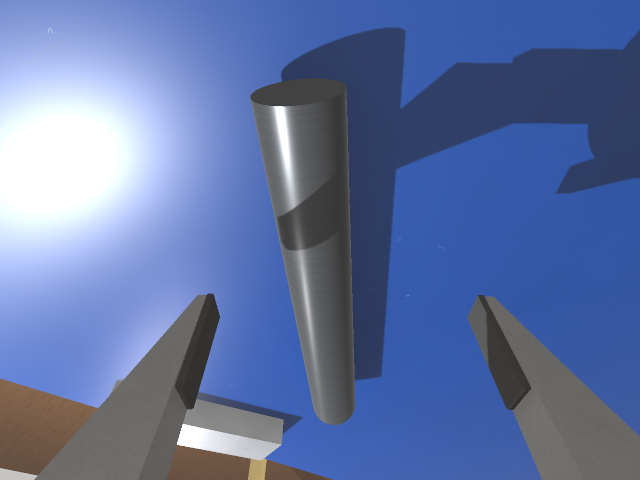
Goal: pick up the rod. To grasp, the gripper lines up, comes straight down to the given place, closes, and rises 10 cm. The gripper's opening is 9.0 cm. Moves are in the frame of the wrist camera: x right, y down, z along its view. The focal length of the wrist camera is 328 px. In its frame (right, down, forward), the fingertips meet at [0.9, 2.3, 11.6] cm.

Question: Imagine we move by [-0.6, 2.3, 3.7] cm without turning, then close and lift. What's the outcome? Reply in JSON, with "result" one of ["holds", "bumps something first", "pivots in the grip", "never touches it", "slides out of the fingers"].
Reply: {"result": "never touches it"}

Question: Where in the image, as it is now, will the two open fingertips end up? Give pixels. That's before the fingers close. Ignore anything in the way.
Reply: [230, 338] and [422, 339]

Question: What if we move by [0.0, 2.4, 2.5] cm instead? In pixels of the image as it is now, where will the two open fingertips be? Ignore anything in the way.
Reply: [235, 348] and [444, 349]

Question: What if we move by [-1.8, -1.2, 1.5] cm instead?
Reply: [183, 268] and [409, 269]
